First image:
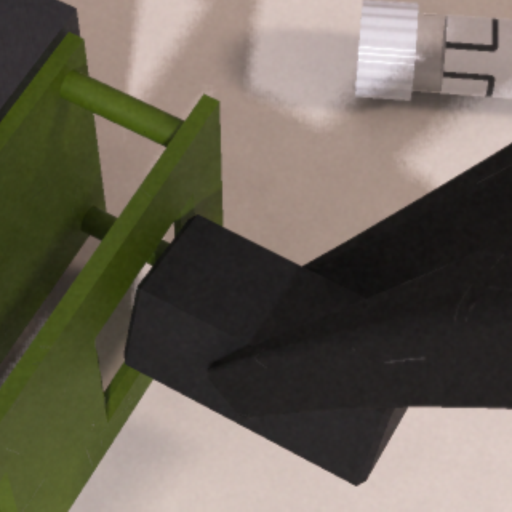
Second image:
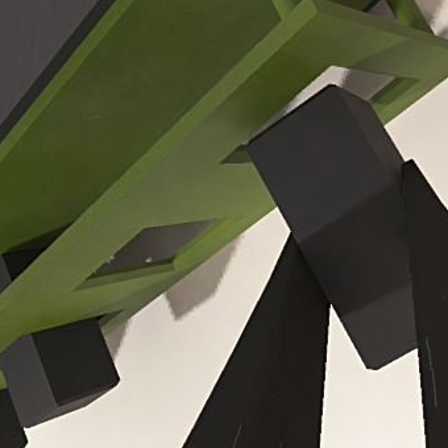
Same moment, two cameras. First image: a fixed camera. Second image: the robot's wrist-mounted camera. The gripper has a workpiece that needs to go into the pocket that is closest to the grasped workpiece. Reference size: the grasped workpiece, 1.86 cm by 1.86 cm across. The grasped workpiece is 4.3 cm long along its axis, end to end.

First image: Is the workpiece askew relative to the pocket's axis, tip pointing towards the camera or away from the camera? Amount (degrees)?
Towards, 3°
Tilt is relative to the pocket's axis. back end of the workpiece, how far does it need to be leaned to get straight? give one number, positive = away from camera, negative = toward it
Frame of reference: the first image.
-3°
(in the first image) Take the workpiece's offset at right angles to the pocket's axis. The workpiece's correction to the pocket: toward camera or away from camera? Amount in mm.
Away from camera, 5.8 mm.
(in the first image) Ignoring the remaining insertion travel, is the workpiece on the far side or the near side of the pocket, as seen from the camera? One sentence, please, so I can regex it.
It is on the near side.
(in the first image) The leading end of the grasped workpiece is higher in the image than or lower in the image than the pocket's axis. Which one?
Higher
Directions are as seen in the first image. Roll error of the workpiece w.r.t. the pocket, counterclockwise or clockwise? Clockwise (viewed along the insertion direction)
Clockwise
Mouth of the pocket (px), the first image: (149, 309)
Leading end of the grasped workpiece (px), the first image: (155, 286)
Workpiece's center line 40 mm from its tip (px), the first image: (384, 403)
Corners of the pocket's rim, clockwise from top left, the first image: (187, 208), (192, 286), (113, 408), (102, 335)
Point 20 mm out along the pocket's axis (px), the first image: (258, 365)
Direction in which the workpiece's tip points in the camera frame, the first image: [-0.87, -0.42, 0.25]
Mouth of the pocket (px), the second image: (323, 120)
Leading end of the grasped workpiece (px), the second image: (307, 119)
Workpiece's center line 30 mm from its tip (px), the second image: (393, 267)
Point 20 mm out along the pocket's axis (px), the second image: (373, 213)
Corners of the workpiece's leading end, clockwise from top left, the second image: (249, 140), (328, 83), (360, 100), (290, 149)
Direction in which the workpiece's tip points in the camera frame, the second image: [-0.49, -0.85, 0.19]
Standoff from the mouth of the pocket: 0.8 mm
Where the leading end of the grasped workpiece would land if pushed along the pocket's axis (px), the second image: (305, 115)
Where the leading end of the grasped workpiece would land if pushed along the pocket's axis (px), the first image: (151, 284)
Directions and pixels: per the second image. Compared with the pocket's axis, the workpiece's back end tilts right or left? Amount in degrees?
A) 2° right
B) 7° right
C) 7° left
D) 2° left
A
